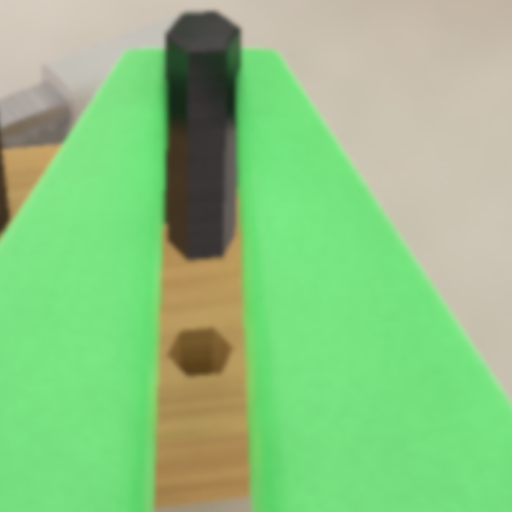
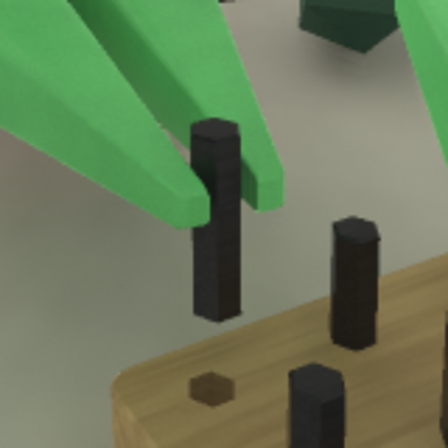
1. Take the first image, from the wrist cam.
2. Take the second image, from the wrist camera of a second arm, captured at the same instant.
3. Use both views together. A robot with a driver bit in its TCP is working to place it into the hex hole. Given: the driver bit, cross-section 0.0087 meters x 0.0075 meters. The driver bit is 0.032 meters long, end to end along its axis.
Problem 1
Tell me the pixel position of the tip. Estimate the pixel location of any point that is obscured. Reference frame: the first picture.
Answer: [201, 240]
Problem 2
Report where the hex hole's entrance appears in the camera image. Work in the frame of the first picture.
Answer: [200, 351]
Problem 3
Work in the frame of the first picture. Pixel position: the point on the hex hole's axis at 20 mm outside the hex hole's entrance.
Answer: [200, 240]
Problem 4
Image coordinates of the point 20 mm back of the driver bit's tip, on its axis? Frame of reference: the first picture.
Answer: [202, 115]
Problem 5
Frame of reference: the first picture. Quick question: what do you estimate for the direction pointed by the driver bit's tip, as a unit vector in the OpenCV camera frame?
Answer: [-0.01, 0.85, 0.53]
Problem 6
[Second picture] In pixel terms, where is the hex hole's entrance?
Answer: [211, 389]
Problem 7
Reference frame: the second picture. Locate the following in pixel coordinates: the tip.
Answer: [217, 308]
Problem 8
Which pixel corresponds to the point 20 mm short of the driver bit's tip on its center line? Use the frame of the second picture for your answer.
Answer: [215, 198]
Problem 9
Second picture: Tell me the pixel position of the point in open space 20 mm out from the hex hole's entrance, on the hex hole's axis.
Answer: [210, 285]
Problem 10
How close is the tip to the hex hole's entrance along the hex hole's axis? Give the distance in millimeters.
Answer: 17.4 mm
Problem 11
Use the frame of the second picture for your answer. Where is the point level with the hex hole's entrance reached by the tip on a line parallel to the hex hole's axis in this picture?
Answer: [217, 399]
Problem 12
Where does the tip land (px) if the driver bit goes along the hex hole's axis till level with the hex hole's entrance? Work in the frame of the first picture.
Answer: [200, 335]
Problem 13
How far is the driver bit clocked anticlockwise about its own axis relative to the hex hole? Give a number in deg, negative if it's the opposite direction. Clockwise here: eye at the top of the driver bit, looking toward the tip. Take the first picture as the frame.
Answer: 0
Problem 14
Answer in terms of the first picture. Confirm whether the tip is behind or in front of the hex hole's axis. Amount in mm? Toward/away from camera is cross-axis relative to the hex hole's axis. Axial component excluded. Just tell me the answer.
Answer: 2.6 mm behind
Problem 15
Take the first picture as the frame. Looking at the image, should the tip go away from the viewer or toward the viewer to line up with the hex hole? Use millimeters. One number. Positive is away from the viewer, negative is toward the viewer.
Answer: -2.6
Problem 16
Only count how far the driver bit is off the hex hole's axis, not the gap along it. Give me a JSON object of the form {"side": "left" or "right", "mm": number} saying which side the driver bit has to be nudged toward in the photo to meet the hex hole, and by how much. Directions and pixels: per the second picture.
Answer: {"side": "left", "mm": 1.0}
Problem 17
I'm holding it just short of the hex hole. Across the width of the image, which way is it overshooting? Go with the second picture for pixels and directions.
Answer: To the right.
